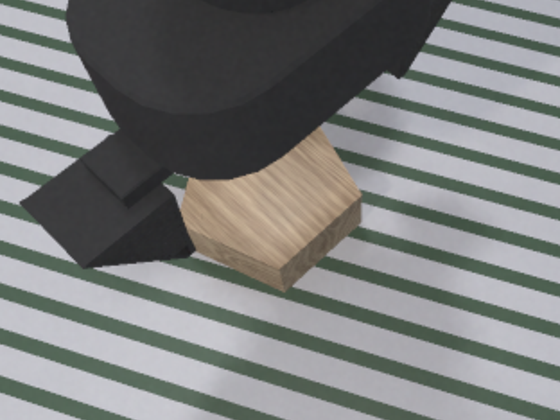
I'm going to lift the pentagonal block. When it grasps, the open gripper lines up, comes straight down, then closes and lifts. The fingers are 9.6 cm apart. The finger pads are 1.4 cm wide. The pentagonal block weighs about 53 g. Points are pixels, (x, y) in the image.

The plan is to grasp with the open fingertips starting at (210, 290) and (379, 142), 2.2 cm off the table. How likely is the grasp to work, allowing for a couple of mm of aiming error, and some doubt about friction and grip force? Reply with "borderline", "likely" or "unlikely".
borderline
